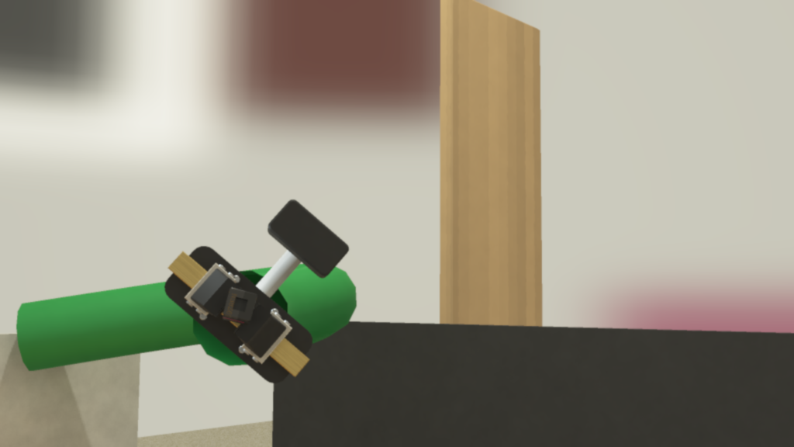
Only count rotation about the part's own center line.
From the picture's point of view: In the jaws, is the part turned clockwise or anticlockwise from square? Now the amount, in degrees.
anticlockwise, 26 degrees
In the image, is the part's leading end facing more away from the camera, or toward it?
toward
